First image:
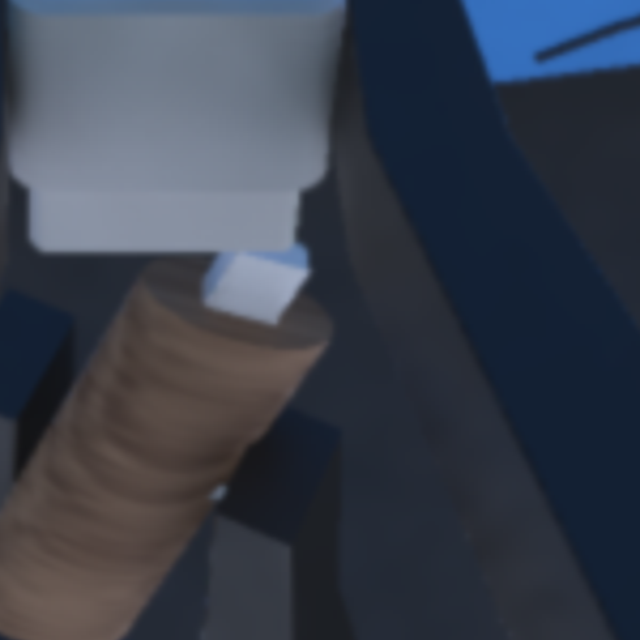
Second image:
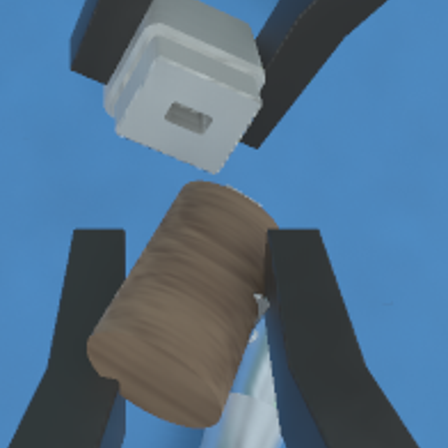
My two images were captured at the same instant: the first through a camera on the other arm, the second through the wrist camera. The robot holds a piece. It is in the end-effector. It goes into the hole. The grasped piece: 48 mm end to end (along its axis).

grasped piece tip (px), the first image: [272, 249]
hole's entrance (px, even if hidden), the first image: [159, 176]
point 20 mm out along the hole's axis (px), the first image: [150, 359]
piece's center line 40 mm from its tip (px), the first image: [76, 553]
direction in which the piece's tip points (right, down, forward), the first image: [0.35, -0.75, -0.56]
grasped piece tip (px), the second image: [239, 200]
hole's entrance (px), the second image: [188, 118]
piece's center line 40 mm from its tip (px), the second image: [172, 341]
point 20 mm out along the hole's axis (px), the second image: [200, 195]
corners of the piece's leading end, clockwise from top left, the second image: [226, 183], [262, 204], [253, 218], [217, 196]
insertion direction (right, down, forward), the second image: [-0.03, -0.56, 0.83]
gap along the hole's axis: 11.3 mm
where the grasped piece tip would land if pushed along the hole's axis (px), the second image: [230, 158]
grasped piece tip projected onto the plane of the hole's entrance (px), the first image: [283, 142]

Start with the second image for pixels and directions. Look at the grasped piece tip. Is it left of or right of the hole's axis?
right

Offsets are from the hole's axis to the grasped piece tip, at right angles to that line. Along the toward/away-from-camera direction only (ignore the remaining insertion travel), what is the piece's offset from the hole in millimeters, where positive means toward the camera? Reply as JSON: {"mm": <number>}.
{"mm": -8.0}

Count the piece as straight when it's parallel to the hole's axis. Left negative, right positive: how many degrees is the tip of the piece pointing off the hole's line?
15°

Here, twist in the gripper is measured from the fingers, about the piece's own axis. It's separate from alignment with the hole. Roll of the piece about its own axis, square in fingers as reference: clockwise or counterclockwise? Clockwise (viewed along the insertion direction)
clockwise

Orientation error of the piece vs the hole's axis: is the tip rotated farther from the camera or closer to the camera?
farther

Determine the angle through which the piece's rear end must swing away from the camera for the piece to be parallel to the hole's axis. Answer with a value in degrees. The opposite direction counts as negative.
14

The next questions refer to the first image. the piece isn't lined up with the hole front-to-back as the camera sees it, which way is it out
back, away from the camera

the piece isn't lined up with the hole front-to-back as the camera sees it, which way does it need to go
forward, toward the camera

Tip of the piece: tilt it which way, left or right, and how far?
20° to the left

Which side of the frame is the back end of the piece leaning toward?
Left

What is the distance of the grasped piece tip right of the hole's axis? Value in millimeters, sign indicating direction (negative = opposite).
8.5
